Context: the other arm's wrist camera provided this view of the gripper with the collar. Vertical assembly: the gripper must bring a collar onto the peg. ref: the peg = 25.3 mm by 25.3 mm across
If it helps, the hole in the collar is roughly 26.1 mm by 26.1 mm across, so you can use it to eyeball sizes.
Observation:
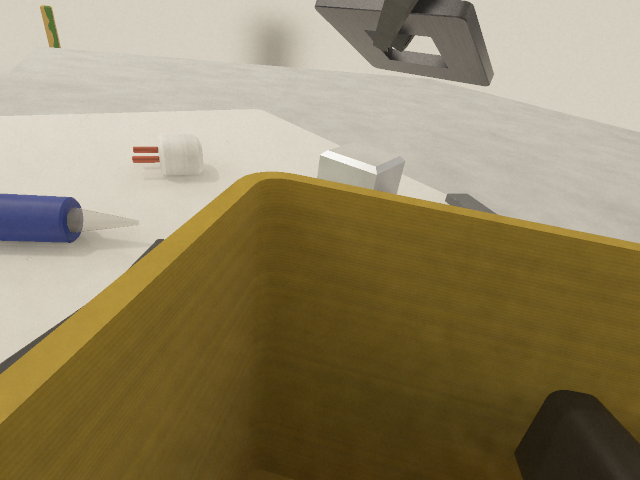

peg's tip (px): [364, 153]
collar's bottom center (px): [407, 49]
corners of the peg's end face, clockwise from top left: [327, 150], [355, 141], [400, 155], [375, 166]
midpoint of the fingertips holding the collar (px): [388, 48]
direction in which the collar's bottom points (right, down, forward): [-0.31, 0.92, 0.21]
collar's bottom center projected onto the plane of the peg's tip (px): [385, 147]

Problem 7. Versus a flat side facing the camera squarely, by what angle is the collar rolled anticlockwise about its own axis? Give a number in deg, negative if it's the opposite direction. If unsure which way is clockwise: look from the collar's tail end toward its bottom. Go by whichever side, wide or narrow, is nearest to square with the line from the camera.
-27

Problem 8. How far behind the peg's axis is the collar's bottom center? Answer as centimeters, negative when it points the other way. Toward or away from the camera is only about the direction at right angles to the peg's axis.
1.45

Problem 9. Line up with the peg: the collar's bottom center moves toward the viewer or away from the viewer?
toward

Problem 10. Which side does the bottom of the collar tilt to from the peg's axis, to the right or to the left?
left

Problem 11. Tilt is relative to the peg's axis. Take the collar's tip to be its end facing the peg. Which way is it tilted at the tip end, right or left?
left

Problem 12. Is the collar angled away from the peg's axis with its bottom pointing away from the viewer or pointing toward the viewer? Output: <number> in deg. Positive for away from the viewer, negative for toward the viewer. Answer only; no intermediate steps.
-19

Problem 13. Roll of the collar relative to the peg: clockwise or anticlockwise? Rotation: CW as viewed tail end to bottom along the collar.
clockwise

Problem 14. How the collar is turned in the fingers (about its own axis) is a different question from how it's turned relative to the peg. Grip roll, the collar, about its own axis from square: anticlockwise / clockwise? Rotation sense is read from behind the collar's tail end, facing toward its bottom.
clockwise
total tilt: 21°
